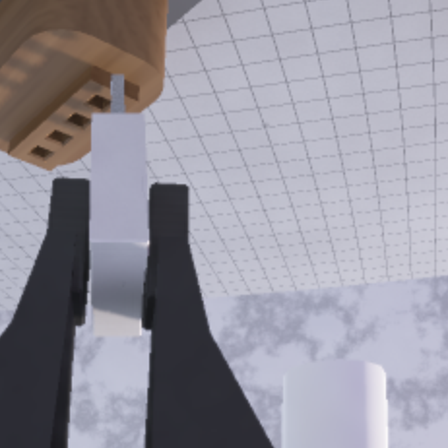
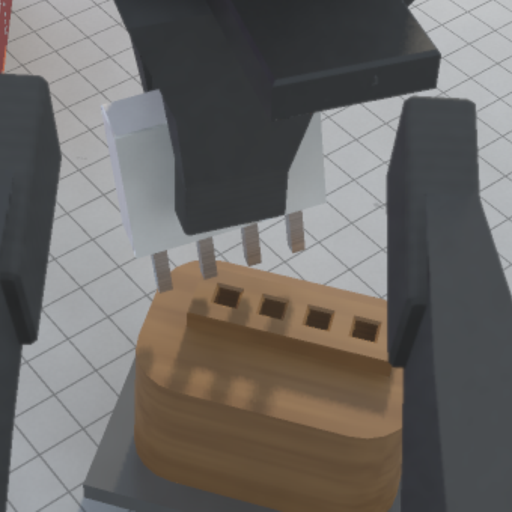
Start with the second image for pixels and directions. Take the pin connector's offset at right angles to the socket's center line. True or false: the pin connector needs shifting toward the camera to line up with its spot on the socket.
True
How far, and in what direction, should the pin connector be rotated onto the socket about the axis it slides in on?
33 degrees clockwise
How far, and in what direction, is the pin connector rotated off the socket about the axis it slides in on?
33 degrees counterclockwise
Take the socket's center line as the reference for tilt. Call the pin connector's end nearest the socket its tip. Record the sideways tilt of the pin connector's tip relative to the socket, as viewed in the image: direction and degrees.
Right, 8°
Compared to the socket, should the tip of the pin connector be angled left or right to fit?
Left.
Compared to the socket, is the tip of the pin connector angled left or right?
Right.
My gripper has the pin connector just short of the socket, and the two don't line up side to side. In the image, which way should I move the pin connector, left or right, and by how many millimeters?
Right, 12 mm
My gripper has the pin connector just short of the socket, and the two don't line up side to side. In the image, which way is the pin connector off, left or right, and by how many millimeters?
Left, 12 mm
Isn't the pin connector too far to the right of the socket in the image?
No
